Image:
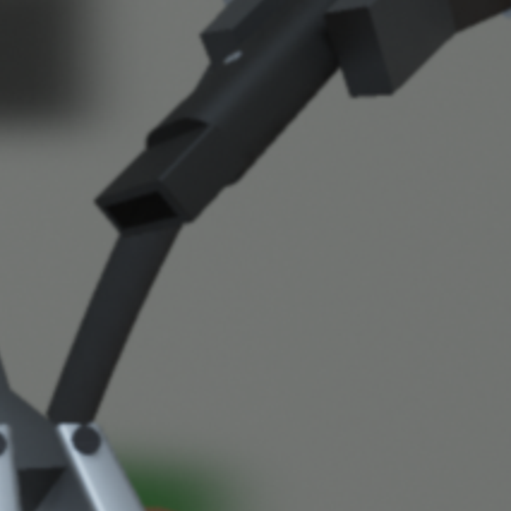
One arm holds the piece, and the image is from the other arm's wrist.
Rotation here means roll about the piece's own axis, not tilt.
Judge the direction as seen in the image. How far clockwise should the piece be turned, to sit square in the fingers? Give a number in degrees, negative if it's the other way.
19
